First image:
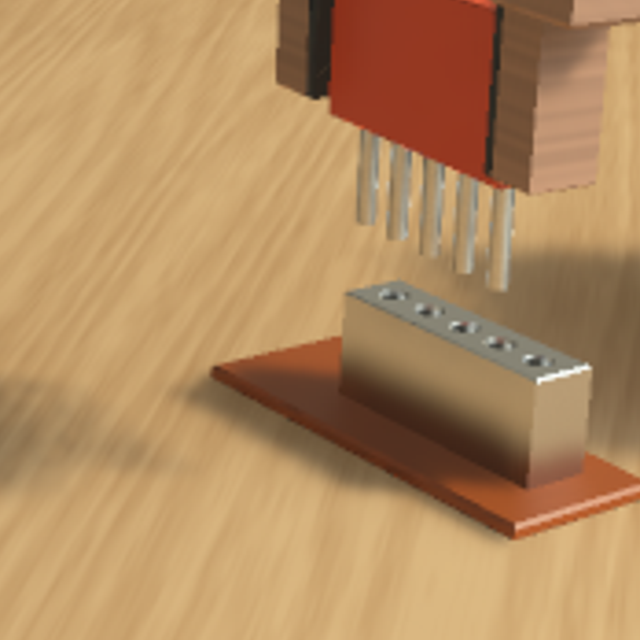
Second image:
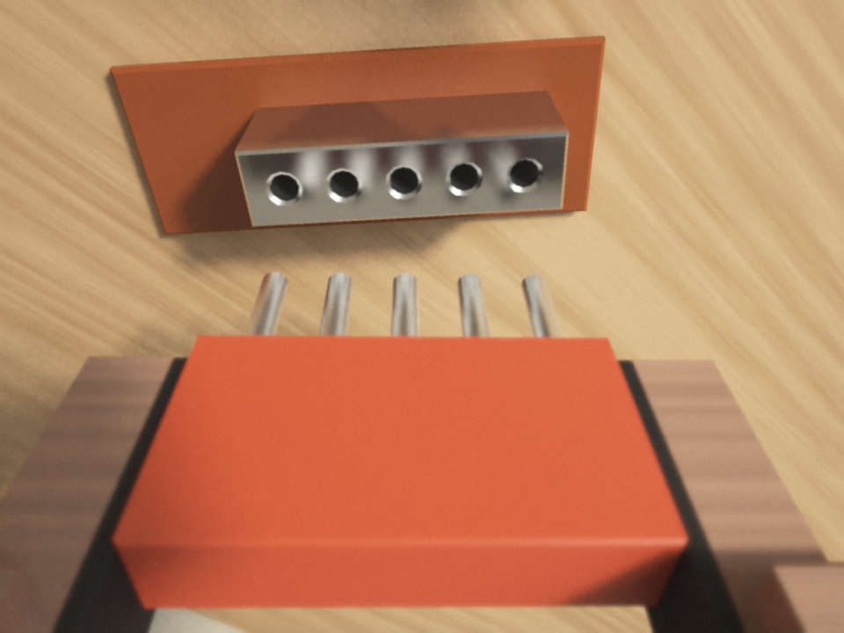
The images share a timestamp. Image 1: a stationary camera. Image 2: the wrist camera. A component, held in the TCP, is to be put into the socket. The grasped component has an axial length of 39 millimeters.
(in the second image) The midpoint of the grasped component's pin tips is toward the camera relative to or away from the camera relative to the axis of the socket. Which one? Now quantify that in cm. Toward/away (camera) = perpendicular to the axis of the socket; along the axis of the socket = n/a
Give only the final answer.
0.8 cm away
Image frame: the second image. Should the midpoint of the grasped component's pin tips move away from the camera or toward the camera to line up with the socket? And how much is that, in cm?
0.8 cm toward
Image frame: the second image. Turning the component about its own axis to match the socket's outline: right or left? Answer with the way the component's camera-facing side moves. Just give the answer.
Left
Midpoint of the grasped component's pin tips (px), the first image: (428, 253)
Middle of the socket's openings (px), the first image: (464, 326)
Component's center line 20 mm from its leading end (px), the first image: (437, 118)
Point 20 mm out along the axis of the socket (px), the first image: (473, 196)
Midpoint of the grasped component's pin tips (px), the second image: (405, 283)
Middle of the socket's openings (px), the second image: (403, 182)
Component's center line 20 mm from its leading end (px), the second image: (404, 396)
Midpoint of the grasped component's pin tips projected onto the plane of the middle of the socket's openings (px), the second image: (405, 233)
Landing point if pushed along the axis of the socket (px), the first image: (423, 335)
